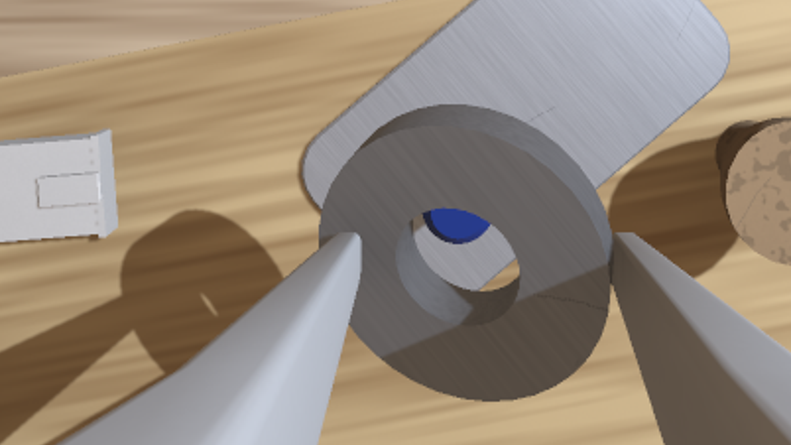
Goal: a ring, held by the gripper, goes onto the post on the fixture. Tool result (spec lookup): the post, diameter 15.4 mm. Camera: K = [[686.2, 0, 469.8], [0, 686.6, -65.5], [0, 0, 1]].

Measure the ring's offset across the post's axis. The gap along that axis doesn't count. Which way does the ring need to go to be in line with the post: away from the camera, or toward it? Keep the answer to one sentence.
It needs to go away from the camera.
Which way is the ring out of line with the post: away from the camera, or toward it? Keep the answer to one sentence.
It is out of line toward the camera.
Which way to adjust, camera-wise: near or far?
Far.
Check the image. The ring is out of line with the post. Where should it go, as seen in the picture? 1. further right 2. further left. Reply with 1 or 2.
2
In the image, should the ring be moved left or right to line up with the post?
Left
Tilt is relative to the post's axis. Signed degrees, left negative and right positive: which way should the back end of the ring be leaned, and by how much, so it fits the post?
+15°
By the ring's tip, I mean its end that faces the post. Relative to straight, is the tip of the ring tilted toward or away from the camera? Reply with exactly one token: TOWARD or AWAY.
TOWARD
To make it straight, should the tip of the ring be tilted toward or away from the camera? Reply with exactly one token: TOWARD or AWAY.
AWAY
